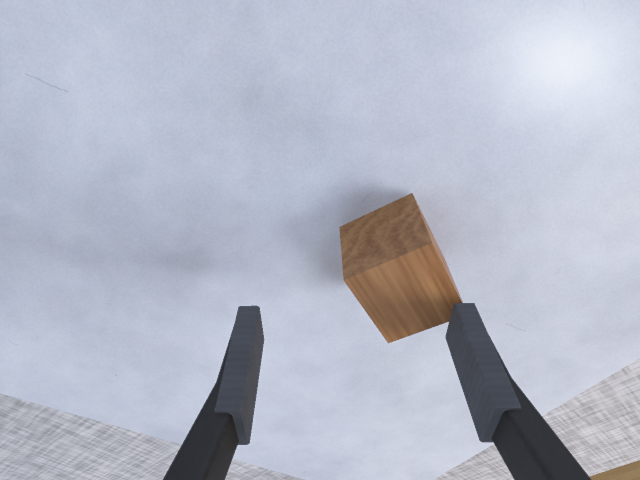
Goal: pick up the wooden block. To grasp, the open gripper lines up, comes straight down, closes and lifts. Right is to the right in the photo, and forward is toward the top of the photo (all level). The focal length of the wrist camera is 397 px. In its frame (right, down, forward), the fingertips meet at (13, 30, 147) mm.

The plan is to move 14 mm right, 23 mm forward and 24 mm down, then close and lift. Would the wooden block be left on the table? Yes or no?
No

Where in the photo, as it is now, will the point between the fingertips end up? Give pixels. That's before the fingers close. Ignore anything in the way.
(388, 234)

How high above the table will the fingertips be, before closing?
10 mm

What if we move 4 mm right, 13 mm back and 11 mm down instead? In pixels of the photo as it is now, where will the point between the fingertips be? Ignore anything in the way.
(361, 324)

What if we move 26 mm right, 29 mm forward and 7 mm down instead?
(433, 248)

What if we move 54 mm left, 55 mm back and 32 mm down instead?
(240, 350)

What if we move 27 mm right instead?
(428, 321)

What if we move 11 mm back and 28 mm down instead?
(349, 292)
